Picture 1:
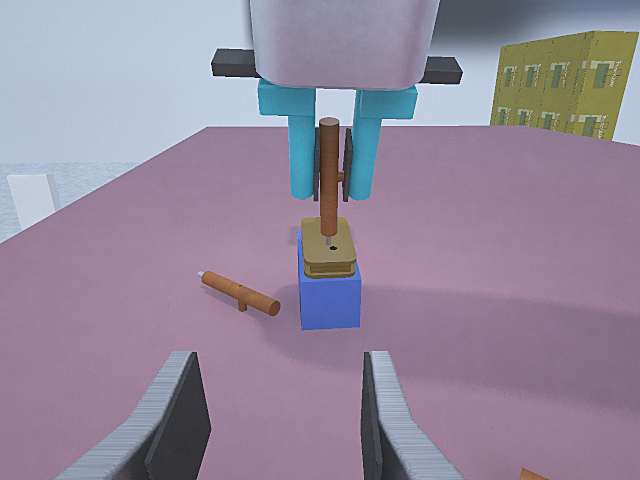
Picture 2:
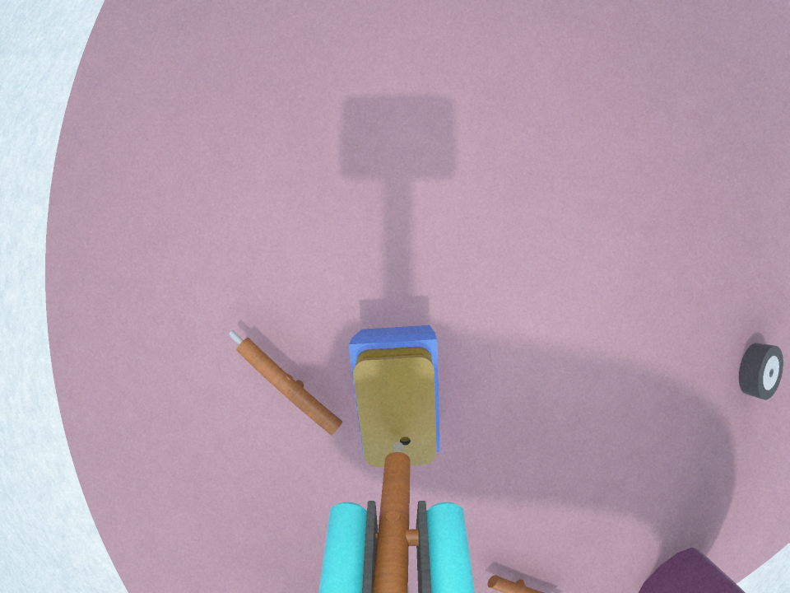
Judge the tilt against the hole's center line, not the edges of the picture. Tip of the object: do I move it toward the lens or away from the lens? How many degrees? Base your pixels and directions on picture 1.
Toward the lens, 6°
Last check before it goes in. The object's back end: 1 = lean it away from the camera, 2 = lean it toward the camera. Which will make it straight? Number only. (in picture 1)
1
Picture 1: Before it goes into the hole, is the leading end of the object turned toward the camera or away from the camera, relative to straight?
away
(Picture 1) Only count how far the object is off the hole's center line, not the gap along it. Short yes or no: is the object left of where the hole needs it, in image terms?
Yes
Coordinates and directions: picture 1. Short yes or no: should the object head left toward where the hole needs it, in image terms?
No
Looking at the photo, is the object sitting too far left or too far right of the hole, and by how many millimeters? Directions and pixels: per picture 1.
Too far left, 2.7 mm
